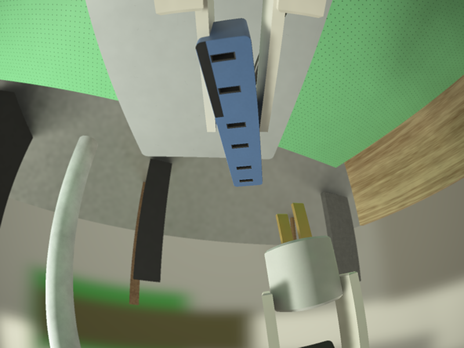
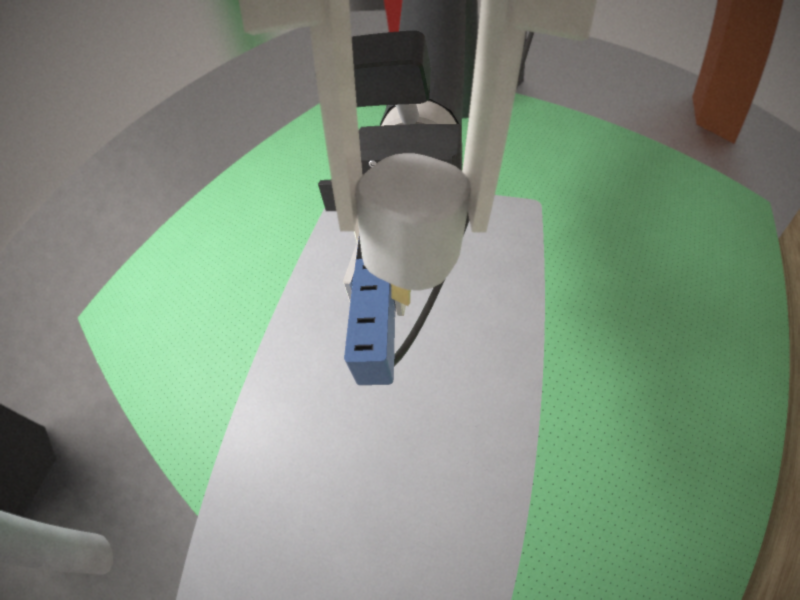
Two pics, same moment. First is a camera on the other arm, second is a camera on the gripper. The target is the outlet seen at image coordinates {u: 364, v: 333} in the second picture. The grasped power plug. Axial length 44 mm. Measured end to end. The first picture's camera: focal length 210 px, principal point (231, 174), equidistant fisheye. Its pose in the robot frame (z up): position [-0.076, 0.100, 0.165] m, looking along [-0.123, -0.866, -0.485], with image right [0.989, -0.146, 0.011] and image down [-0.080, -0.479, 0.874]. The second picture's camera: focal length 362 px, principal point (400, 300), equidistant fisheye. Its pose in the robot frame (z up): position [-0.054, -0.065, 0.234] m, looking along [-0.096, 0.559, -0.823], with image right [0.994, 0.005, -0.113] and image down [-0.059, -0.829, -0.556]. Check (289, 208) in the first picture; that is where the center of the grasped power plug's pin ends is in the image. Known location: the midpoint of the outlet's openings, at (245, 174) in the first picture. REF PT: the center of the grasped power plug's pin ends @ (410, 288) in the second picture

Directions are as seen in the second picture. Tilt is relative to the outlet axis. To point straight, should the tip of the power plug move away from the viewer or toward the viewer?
toward
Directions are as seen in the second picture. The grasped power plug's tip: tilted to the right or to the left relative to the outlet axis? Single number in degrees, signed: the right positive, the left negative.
-5
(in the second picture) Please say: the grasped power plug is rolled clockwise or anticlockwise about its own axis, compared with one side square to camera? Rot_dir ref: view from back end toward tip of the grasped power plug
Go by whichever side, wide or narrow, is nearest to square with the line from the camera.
Clockwise
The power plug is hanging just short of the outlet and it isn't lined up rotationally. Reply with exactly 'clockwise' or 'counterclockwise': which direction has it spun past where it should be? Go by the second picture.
clockwise
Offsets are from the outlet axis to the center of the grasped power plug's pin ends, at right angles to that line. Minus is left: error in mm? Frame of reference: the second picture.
20.1 mm
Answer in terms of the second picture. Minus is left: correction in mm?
-20.1 mm
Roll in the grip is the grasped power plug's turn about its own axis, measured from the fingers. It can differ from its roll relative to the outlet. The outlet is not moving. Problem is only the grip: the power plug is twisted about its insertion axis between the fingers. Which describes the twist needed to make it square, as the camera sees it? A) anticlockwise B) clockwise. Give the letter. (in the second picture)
A
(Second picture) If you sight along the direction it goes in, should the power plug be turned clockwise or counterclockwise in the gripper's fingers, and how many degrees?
Counterclockwise, 30 degrees
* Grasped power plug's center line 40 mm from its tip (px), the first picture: (306, 294)
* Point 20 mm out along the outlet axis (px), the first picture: (246, 209)
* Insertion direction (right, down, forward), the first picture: [0.00, -0.84, 0.54]
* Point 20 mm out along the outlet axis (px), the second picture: (354, 302)
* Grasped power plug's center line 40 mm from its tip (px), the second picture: (413, 195)
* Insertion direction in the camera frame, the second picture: [0.11, 0.61, 0.78]
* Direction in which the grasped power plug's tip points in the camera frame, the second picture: [0.00, 0.58, 0.81]
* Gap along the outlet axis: 2.27 cm
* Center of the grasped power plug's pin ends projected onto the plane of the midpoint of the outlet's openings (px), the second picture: (415, 325)
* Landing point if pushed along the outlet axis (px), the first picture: (282, 168)
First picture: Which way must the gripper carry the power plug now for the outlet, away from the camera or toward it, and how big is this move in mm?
Away from the camera, 2.0 mm.
